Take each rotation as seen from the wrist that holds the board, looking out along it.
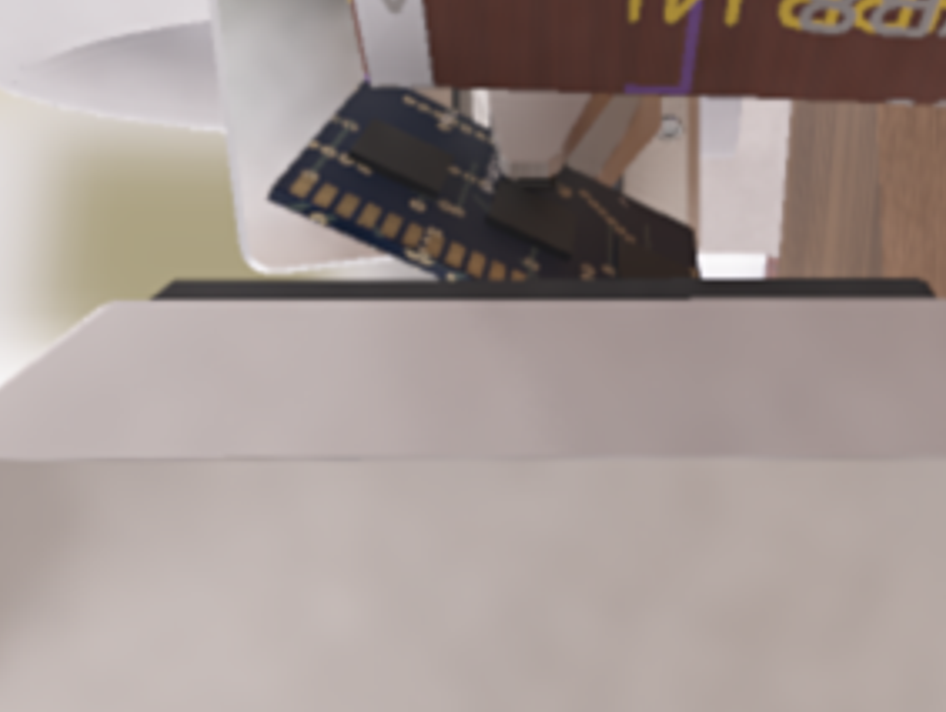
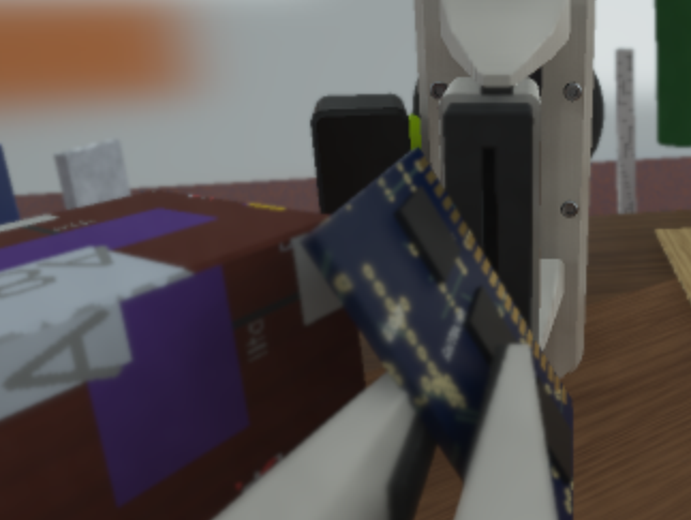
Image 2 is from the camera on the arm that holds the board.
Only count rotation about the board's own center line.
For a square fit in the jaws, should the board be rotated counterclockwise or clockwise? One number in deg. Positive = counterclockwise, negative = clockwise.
-29
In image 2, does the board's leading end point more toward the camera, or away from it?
Away
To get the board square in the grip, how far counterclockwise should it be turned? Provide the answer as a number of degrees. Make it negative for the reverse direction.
-29
